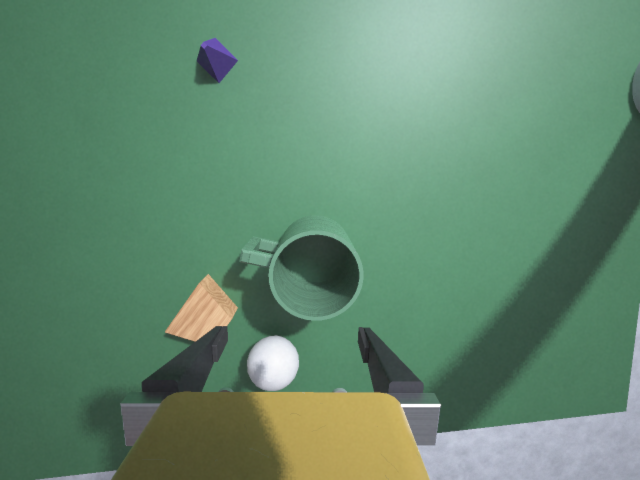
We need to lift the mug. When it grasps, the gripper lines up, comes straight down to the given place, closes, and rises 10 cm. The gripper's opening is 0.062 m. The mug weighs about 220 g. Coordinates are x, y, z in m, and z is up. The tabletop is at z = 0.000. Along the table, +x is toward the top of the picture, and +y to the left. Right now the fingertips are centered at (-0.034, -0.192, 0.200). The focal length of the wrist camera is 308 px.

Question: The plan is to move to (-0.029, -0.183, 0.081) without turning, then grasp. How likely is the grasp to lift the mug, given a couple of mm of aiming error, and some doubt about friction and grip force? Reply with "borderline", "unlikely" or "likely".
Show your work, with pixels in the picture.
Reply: Open fingertips: (253, 255) and (326, 257)
Their height above the table: 0.081 m
Way in: clear.
The fingers overlap it by 0.008 m from their tips.
Width at the pads: 0.007 m
Once gripped, the pads press on it head-on.
Weight: about 220 g
Center of mass: (309, 258), 0.033 m horizontally from the middle of where it's gripped
The pads can hold that.
Answer: likely

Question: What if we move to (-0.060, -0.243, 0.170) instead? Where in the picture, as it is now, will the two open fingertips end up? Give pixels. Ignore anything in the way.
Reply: (330, 346) and (433, 347)

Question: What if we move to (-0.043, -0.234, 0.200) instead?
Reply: (316, 350) and (442, 351)
